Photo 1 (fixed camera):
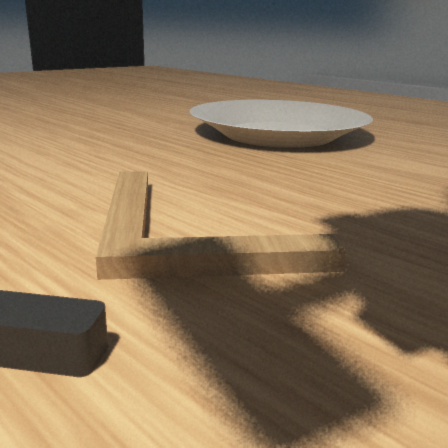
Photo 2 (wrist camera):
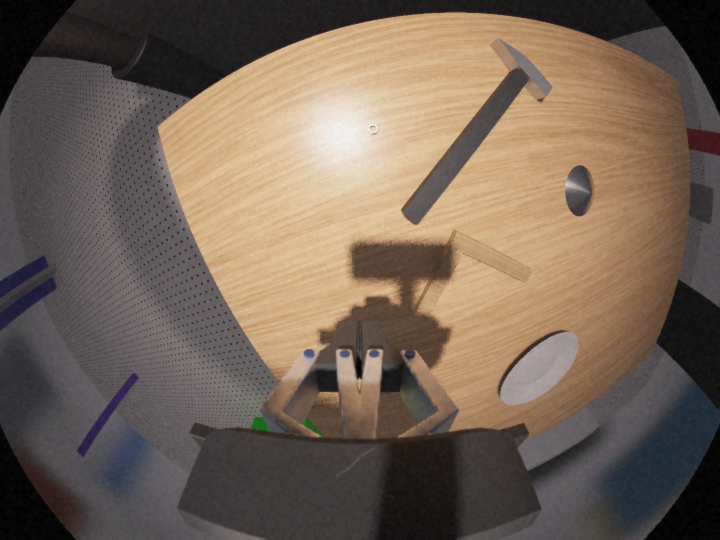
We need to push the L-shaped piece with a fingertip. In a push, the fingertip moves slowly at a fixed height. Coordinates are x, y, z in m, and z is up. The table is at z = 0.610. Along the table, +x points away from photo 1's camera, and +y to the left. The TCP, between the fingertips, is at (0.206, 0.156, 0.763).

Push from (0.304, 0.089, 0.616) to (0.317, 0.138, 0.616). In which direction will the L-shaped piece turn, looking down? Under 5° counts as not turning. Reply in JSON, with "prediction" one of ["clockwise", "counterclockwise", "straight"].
{"prediction": "straight"}
